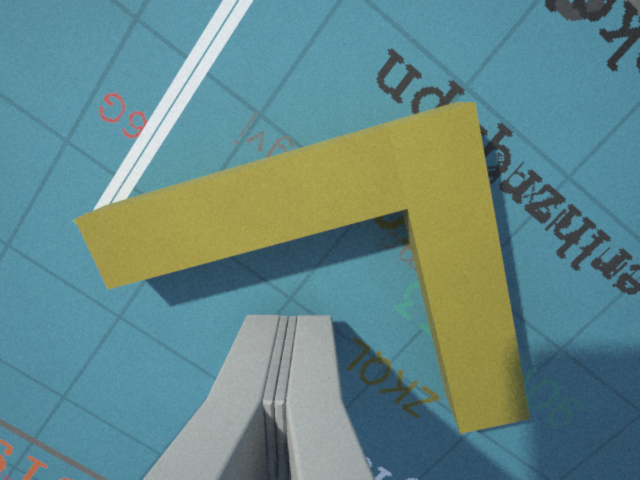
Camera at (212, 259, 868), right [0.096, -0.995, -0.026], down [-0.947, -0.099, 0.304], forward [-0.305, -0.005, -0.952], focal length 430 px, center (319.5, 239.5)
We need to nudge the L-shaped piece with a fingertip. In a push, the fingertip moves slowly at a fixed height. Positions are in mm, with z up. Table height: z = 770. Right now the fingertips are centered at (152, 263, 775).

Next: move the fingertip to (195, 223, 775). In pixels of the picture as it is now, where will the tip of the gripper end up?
(484, 197)

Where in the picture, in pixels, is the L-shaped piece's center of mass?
(359, 244)

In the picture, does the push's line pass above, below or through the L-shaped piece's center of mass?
Below it

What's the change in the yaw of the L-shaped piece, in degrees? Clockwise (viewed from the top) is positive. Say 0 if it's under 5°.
-20

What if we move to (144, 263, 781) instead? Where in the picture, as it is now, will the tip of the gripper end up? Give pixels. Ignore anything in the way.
(285, 395)
